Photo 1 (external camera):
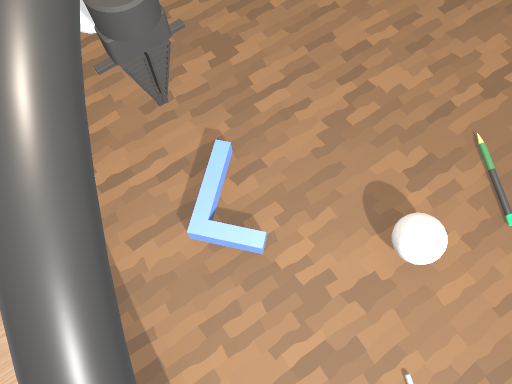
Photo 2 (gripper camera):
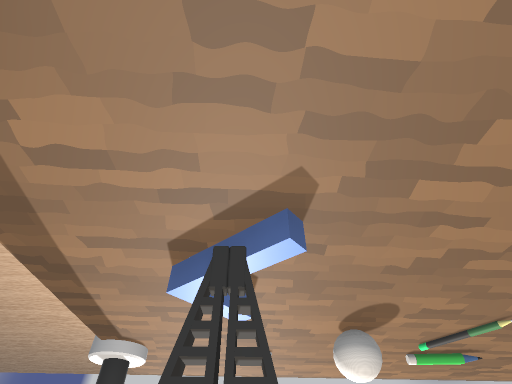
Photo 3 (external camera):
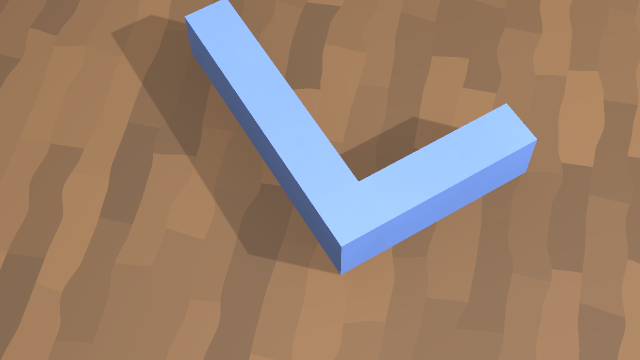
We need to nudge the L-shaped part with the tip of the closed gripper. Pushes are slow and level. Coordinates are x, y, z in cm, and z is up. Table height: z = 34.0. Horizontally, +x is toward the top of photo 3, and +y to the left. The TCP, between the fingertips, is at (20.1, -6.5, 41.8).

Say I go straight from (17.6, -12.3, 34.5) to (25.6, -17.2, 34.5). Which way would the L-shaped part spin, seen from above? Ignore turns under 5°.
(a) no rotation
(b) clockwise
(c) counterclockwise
b
